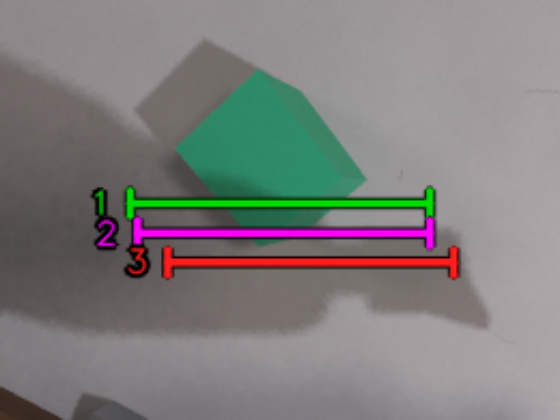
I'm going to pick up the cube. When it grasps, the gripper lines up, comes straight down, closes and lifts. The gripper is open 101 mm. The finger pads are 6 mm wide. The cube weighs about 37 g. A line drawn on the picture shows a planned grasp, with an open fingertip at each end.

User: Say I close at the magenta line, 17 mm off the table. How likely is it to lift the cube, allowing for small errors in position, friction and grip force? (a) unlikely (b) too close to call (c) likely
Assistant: a
